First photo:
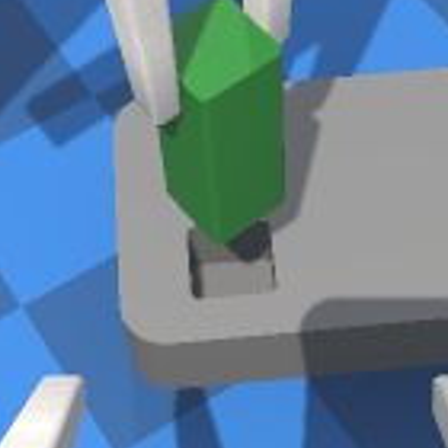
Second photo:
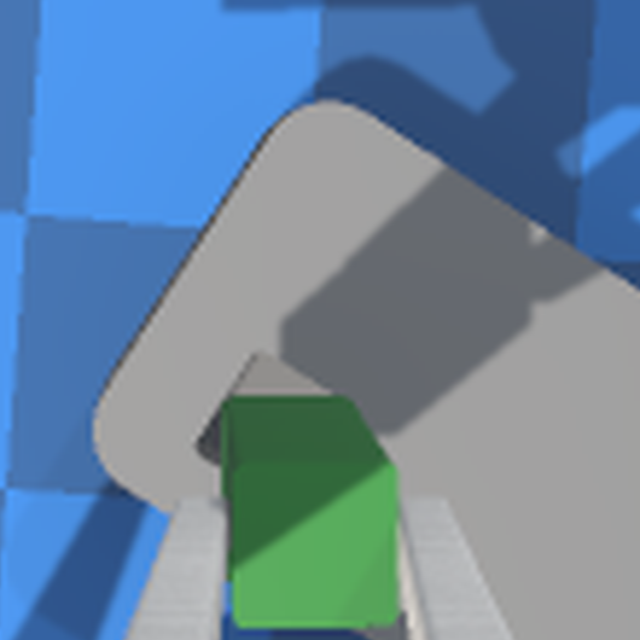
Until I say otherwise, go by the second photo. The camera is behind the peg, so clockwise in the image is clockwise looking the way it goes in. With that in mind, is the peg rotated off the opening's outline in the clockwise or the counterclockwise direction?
It's rotated off in the counterclockwise direction.

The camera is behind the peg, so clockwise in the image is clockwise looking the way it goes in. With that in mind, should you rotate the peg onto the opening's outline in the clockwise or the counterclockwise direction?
Rotate it in the clockwise direction.
